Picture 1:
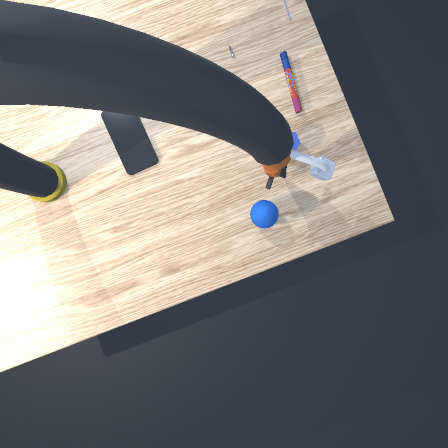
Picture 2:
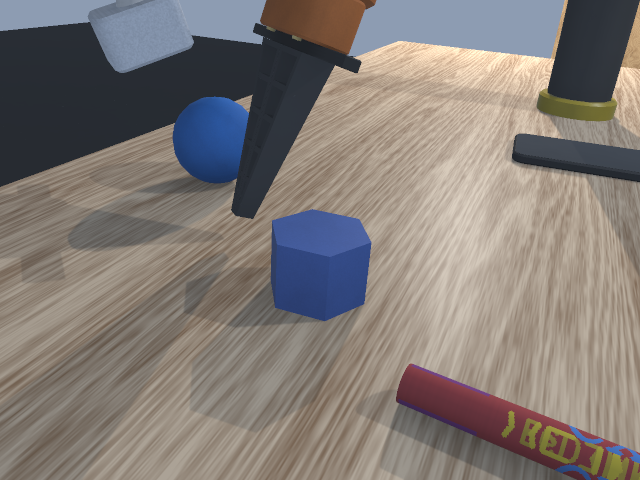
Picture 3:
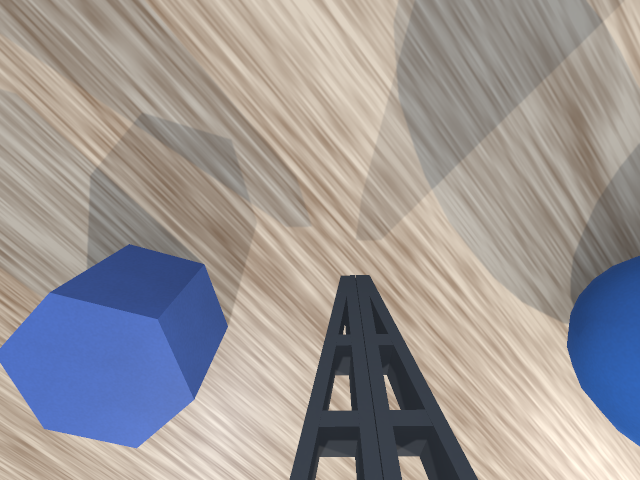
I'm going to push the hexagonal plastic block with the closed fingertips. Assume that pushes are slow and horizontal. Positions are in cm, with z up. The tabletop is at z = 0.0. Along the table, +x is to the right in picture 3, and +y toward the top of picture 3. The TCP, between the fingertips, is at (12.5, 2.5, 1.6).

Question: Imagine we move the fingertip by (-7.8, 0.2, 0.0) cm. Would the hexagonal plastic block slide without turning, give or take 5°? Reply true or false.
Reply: false

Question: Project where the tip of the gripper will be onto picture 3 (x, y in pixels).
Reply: (96, 282)
